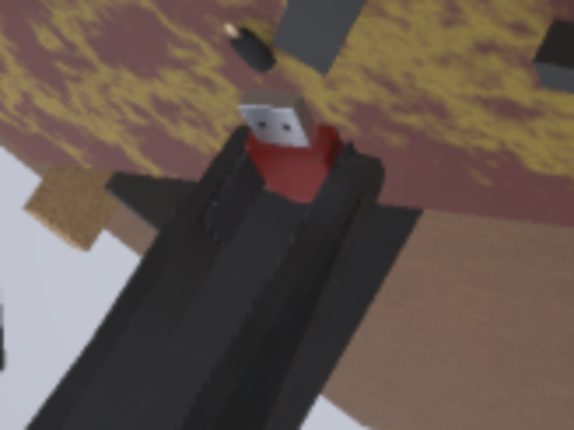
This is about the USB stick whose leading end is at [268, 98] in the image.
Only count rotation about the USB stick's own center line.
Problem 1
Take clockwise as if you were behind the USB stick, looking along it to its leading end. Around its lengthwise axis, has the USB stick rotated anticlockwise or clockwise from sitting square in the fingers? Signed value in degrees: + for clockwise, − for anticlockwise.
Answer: 8
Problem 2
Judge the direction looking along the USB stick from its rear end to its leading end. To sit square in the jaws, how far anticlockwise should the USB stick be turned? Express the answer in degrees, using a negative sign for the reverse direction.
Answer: 8
